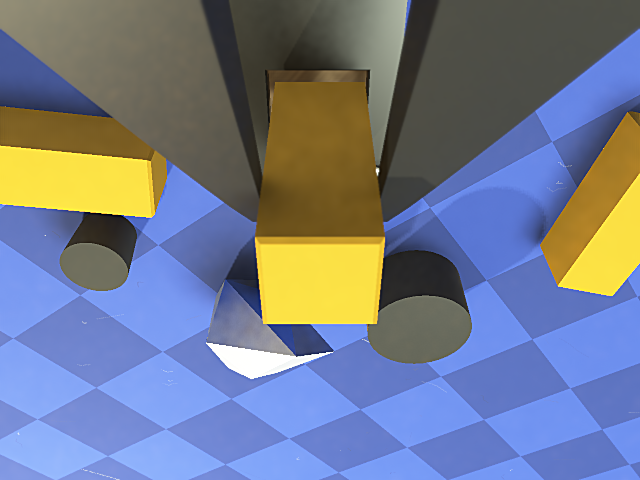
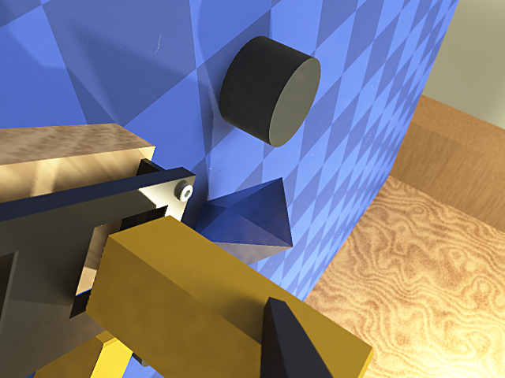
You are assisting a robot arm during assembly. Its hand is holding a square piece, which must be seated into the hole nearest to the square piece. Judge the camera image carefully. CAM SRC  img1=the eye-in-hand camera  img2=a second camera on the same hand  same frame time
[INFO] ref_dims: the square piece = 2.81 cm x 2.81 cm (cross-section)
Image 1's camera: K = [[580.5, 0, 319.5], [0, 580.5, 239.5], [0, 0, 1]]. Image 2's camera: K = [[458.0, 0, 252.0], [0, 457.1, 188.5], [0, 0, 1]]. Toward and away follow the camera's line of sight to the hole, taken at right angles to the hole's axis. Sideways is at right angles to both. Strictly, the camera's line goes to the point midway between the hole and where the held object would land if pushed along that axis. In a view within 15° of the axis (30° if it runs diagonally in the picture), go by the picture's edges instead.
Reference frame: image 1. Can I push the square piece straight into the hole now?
Yes. It's lined up and straight, so slide it straight in.
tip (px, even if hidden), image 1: (319, 120)
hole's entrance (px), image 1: (317, 116)
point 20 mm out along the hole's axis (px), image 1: (317, 148)
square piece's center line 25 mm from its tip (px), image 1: (319, 161)
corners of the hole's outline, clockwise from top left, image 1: (266, 71), (368, 71), (363, 157), (272, 157)
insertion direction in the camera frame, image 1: [0.00, -0.65, 0.76]
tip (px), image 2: (127, 259)
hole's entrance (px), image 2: (121, 258)
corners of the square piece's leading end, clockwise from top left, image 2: (107, 235), (164, 216), (142, 278), (86, 305)
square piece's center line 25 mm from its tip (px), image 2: (186, 302)
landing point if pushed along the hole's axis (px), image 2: (123, 256)
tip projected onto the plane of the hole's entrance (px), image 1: (319, 117)
